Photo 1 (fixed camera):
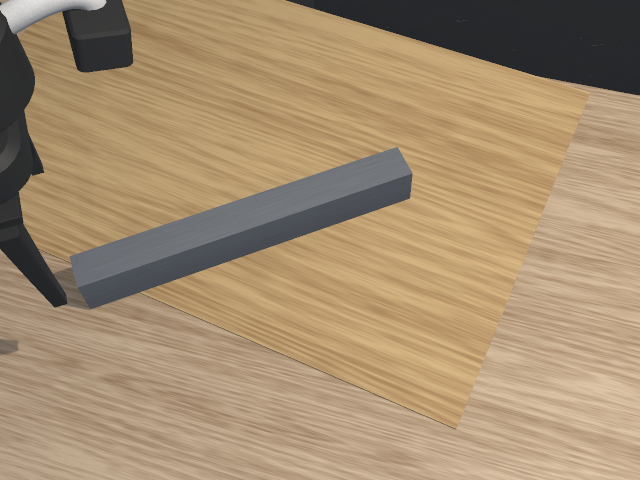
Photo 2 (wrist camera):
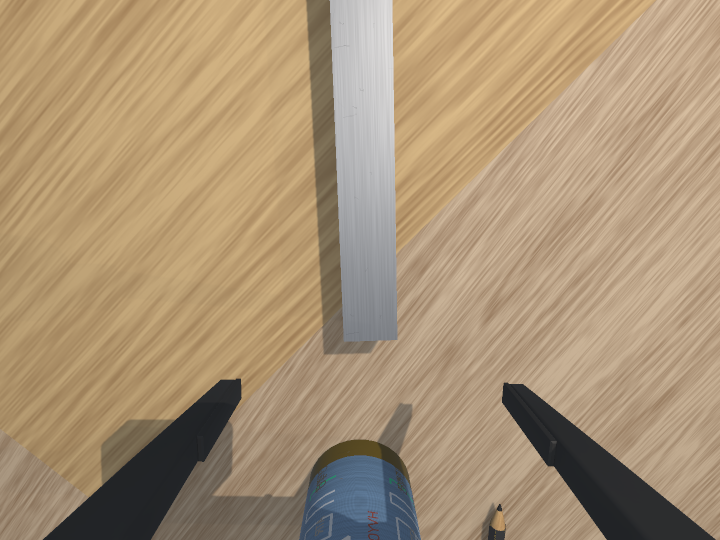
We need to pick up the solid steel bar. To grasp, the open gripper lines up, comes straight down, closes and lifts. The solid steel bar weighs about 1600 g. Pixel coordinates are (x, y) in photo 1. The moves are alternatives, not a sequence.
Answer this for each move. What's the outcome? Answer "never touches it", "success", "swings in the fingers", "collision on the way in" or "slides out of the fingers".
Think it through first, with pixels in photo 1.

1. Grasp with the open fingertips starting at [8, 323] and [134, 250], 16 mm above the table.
Way in: a finger hits the solid steel bar at [132, 242].
Answer: collision on the way in

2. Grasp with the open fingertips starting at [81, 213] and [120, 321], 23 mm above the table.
Way in: clear.
The fingers overlap it by 8 mm from their tips.
Width at the pads: 26 mm
Once gripped, the pads press on it about 5° from head-on.
Weight: about 1600 g
Center of mass: [247, 226], 105 mm horizontally from the middle of where it's gripped
That's more twist than the pads can resist.
Answer: swings in the fingers
